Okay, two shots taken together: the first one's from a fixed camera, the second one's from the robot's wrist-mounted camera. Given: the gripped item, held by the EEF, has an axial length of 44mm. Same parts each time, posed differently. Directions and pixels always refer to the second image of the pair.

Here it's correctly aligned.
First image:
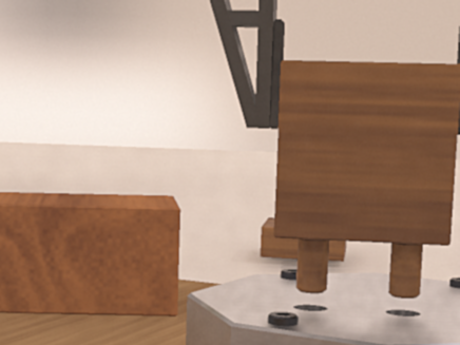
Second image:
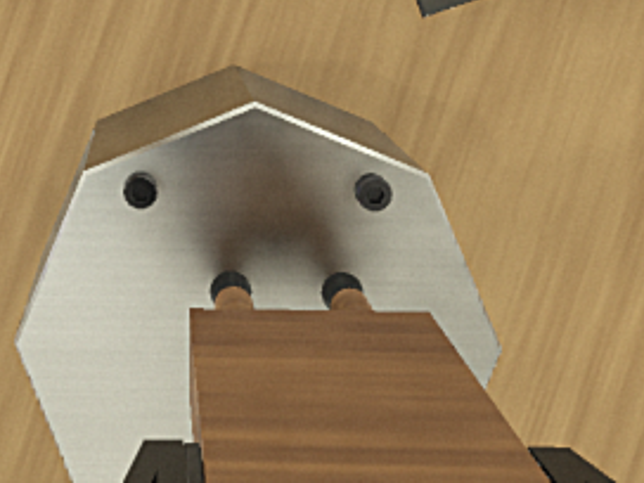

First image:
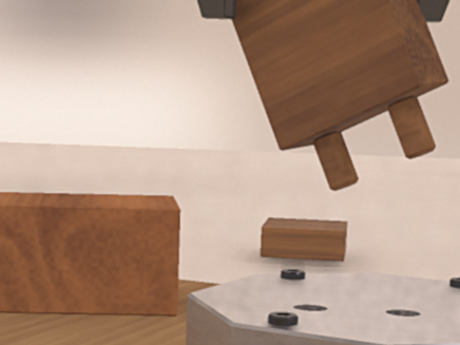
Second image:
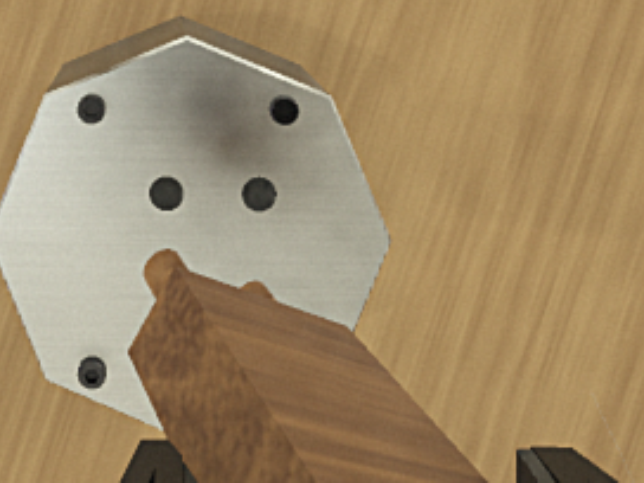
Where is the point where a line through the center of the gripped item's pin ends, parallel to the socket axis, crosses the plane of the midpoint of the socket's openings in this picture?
(194, 202)
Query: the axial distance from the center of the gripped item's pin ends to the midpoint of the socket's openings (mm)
27 mm
